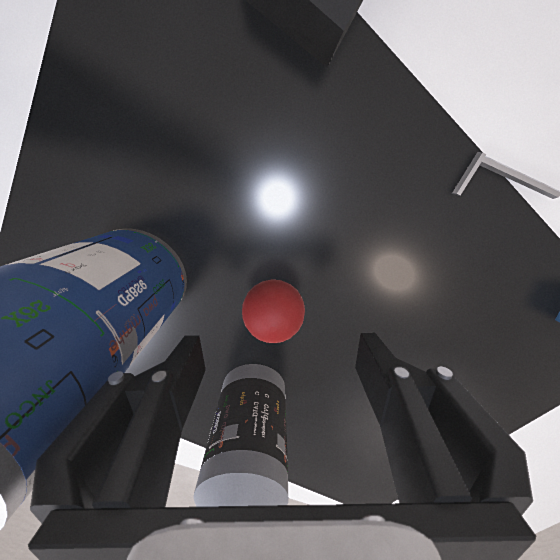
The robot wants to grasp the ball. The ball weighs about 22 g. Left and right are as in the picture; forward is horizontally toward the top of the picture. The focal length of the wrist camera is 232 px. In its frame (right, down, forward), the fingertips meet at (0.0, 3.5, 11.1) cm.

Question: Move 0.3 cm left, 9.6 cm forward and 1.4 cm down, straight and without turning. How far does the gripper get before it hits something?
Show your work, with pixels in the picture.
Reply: Path of the gripper's tip: (280, 352) to (272, 118)
Height above the table: 6.5 cm to 5.1 cm
Nothing is in the way.
Answer: All the way
